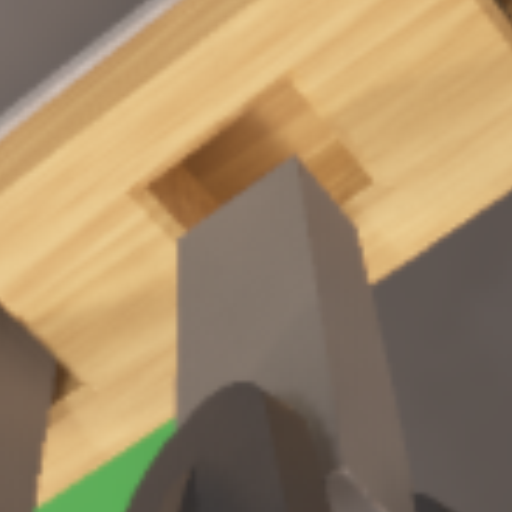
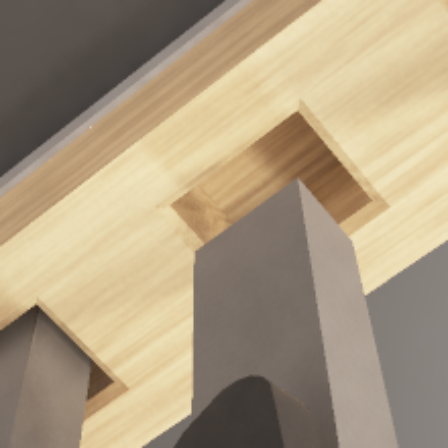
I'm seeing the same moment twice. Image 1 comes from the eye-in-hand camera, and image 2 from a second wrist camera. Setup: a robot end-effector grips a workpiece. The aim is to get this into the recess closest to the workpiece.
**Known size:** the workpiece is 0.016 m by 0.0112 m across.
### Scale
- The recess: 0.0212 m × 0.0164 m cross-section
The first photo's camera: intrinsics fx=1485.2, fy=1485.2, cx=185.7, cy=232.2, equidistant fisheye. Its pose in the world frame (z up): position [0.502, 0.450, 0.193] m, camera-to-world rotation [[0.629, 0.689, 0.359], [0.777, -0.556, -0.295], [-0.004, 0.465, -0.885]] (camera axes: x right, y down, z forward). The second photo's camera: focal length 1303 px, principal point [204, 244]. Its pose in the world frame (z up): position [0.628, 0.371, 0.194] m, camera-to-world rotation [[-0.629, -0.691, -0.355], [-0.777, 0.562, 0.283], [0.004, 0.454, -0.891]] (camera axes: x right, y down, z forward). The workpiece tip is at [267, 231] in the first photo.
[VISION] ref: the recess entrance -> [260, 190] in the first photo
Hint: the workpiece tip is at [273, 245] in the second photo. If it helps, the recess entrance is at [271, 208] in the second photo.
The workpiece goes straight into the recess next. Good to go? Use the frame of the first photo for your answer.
Yes. It's lined up and straight, so slide it straight in.
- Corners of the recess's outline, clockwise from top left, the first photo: [143, 192], [290, 84], [376, 188], [231, 288]
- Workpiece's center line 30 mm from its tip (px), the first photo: [283, 383]
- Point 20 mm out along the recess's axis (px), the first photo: [268, 275]
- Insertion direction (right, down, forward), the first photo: [0.00, -0.47, 0.89]
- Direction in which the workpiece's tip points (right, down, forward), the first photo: [0.00, -0.46, 0.89]
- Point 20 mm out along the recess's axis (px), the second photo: [280, 281]
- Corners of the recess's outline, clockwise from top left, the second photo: [169, 210], [298, 114], [374, 205], [246, 295]
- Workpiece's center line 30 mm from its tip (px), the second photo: [286, 379]
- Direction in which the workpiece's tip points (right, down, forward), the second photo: [0.00, -0.46, 0.89]
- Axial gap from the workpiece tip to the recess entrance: 10.6 mm
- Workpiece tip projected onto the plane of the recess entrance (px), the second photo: [269, 208]
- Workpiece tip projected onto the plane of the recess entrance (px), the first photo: [263, 189]
